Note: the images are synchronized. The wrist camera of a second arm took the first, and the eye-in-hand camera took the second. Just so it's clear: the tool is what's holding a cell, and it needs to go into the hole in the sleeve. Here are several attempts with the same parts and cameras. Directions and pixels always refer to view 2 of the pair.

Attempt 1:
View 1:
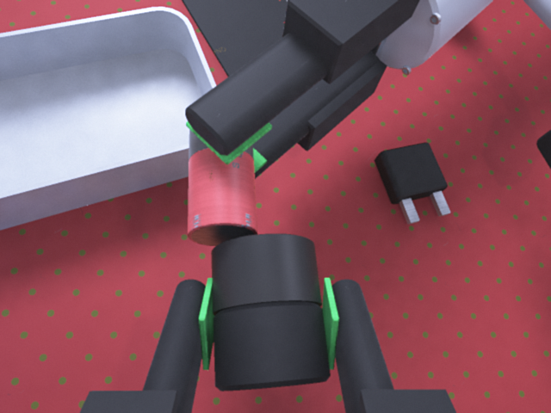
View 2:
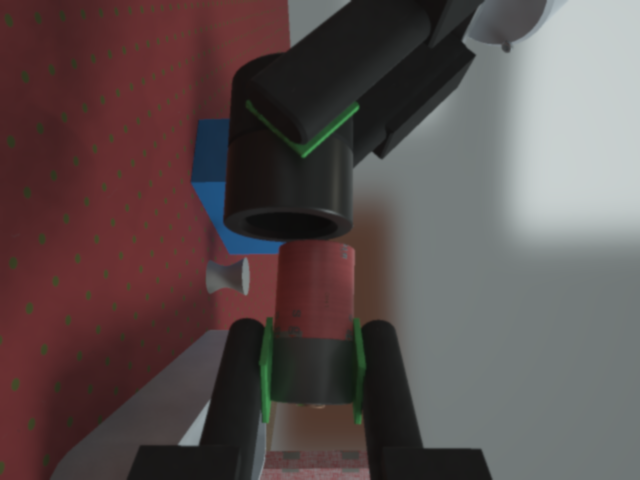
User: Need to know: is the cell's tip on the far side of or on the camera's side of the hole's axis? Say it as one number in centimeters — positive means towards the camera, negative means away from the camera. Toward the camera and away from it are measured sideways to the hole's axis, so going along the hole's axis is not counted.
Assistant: -1.5

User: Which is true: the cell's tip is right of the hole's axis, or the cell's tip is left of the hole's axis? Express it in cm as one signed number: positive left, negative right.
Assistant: -0.9
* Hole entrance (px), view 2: (288, 227)

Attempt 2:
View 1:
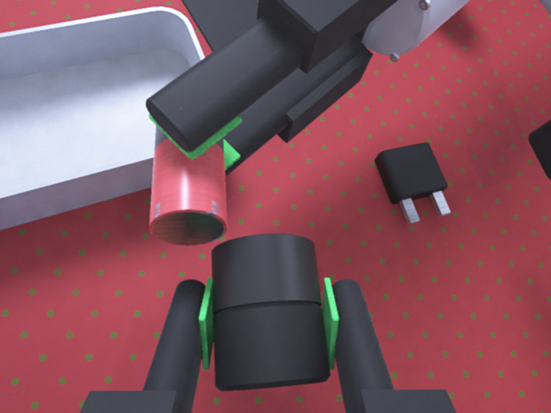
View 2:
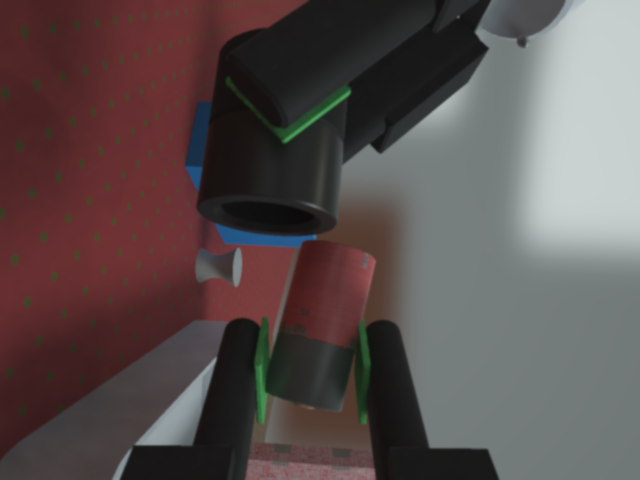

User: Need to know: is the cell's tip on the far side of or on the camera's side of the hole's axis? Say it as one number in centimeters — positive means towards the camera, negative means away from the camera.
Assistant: -2.6

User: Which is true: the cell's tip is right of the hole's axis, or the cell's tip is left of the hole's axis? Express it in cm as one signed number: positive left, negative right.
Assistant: -2.3
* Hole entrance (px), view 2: (267, 218)

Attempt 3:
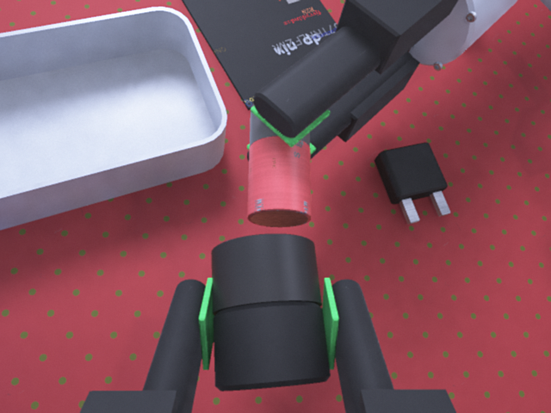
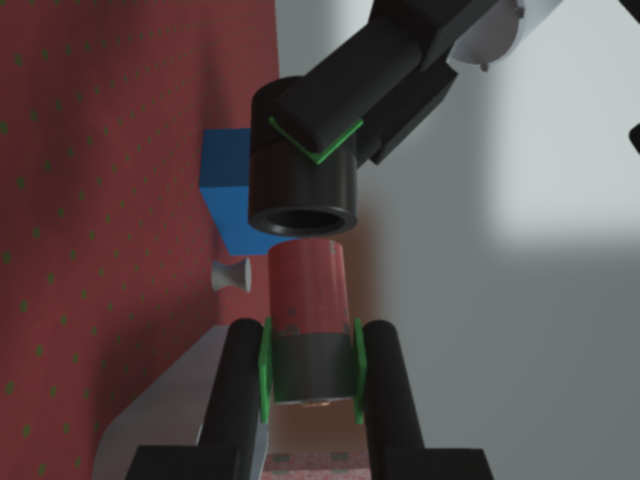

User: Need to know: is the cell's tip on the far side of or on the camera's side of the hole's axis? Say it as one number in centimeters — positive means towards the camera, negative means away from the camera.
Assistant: +0.7

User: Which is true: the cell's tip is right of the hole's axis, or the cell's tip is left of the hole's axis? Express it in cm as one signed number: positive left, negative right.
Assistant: -0.1
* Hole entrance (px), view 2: (302, 223)

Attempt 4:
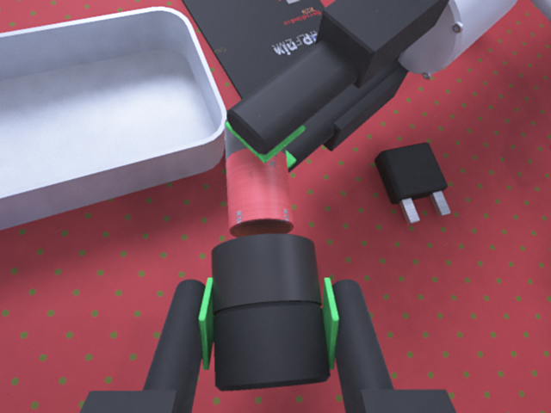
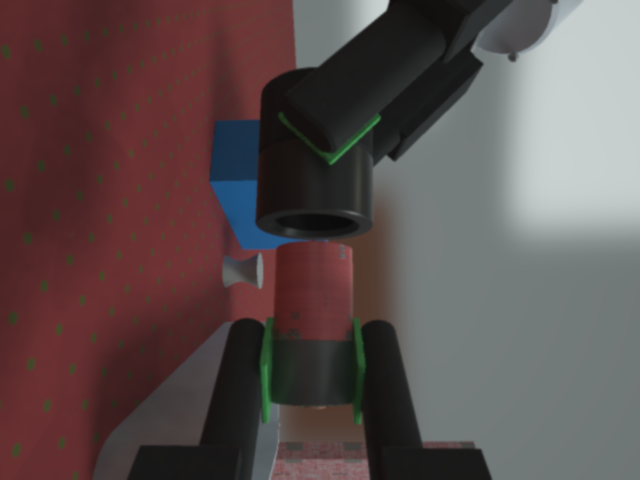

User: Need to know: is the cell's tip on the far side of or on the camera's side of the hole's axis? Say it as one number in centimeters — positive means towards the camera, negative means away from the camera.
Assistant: 0.0

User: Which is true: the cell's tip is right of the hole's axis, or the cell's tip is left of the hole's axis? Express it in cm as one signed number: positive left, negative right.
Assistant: 0.0
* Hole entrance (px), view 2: (314, 226)
